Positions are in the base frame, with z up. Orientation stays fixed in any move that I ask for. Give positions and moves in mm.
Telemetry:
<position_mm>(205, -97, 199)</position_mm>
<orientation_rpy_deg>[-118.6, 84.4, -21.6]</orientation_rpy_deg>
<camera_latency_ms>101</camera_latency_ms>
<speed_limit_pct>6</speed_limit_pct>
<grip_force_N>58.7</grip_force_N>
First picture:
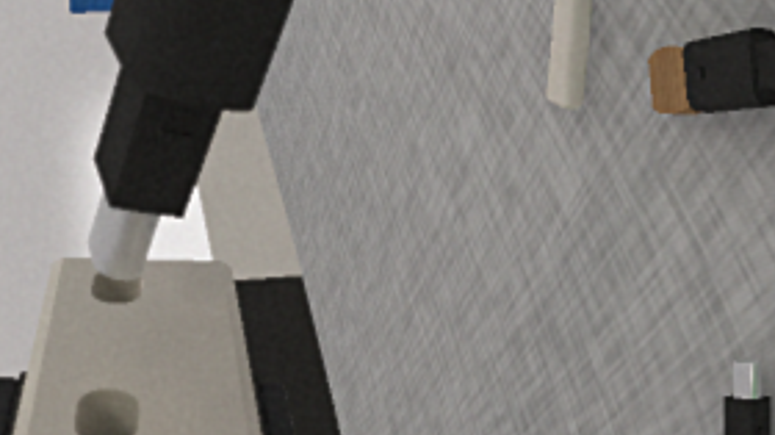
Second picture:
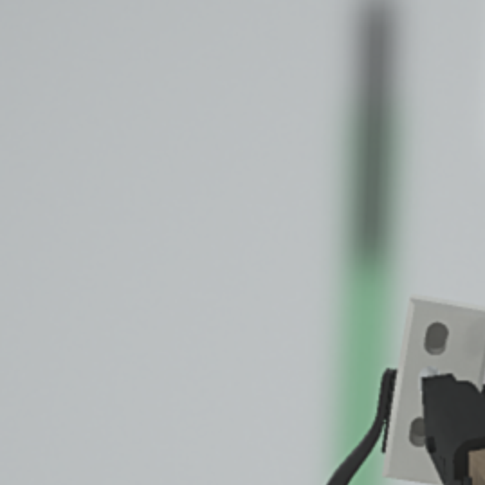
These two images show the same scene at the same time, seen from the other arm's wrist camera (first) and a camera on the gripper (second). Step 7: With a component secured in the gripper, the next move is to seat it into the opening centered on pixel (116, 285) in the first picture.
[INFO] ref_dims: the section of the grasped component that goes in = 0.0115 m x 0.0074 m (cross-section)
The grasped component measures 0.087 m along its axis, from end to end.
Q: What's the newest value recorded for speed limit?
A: 6%
